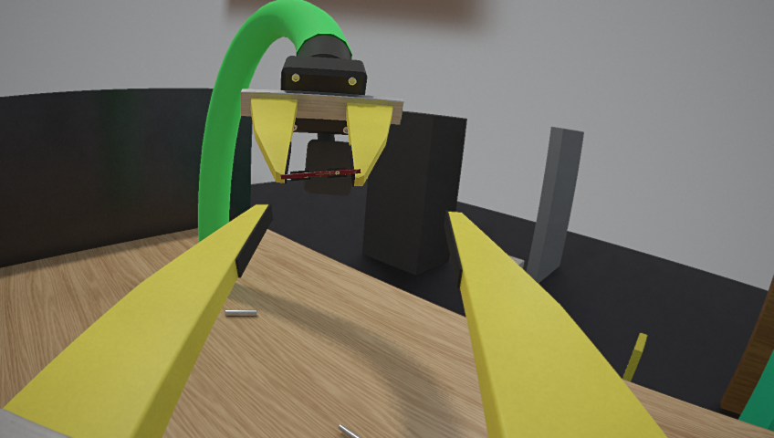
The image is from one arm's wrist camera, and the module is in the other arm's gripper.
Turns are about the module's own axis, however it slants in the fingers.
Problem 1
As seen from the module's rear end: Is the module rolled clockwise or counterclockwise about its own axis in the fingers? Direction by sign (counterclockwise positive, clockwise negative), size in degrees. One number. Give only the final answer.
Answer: -7
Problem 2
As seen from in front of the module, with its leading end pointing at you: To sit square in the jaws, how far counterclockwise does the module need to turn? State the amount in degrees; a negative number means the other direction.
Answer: -7
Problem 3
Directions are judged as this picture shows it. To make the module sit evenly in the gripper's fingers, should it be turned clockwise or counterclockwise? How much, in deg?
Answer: 7° clockwise
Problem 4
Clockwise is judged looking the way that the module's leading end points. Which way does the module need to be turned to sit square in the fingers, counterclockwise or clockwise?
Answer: Counterclockwise
